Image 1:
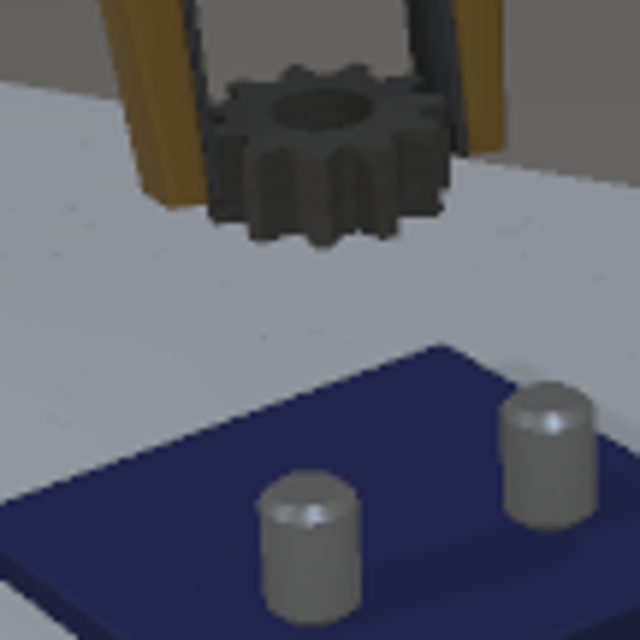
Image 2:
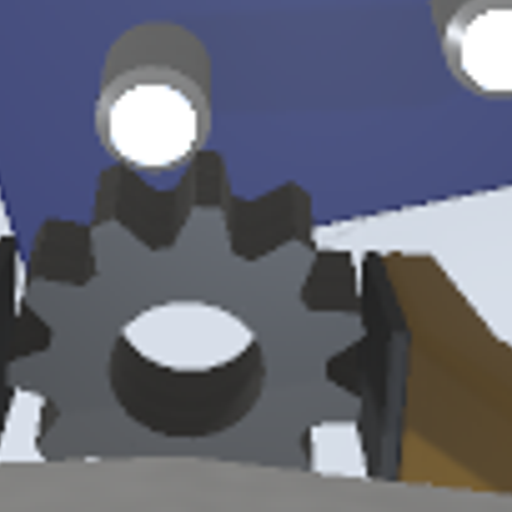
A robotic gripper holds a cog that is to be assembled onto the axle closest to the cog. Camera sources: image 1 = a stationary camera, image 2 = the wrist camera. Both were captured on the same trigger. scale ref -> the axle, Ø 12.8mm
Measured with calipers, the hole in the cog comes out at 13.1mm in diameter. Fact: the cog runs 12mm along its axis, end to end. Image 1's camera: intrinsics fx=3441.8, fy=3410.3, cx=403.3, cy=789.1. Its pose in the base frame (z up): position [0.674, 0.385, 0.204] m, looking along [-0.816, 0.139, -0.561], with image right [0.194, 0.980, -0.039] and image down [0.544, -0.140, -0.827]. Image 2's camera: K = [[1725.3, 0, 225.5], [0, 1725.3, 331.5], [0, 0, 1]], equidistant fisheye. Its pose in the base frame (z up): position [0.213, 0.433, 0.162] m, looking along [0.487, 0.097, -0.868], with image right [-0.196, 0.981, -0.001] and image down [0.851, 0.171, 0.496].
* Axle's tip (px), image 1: (307, 489)
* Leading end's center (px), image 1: (327, 197)
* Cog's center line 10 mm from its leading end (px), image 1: (322, 121)
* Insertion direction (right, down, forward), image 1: [0.04, 0.83, 0.56]
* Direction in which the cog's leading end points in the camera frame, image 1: [0.04, 0.83, 0.55]
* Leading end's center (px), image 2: (189, 306)
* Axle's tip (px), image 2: (152, 125)
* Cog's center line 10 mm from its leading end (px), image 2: (187, 363)
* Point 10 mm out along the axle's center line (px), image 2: (148, 162)
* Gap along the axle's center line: 40.4 mm
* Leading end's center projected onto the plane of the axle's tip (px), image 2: (196, 129)
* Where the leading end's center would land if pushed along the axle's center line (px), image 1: (343, 482)

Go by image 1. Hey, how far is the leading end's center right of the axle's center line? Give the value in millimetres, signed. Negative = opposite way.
4.7

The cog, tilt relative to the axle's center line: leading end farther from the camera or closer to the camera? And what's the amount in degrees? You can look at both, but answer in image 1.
0°
